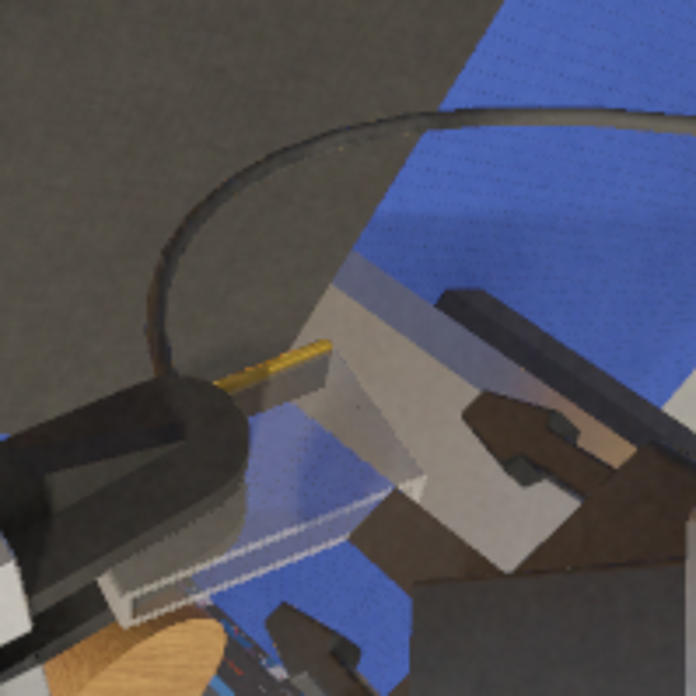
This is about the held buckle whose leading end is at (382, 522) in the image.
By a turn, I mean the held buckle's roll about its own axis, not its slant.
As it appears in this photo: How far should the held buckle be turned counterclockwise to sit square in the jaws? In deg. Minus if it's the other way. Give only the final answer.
+25

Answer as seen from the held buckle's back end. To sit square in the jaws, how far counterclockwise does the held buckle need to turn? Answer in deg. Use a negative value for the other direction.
+25

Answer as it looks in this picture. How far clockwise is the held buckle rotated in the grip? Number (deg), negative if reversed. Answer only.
+25
